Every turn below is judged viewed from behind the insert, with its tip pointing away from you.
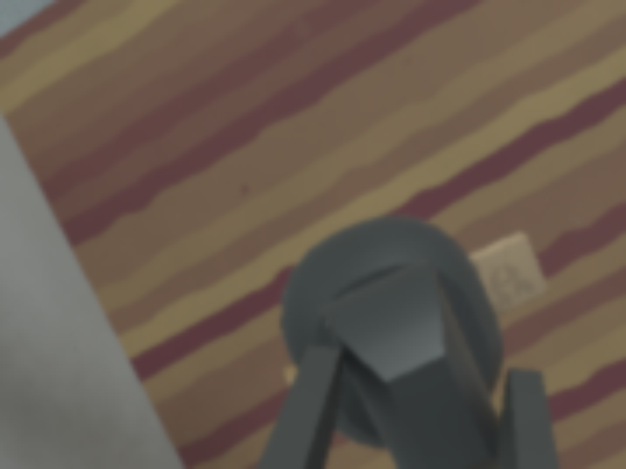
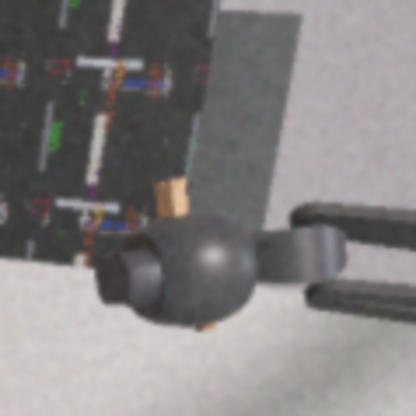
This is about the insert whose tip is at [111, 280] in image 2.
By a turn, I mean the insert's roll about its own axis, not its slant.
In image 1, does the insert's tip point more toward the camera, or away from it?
Away
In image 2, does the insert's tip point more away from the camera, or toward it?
Toward
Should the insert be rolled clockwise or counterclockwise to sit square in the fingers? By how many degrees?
30° clockwise
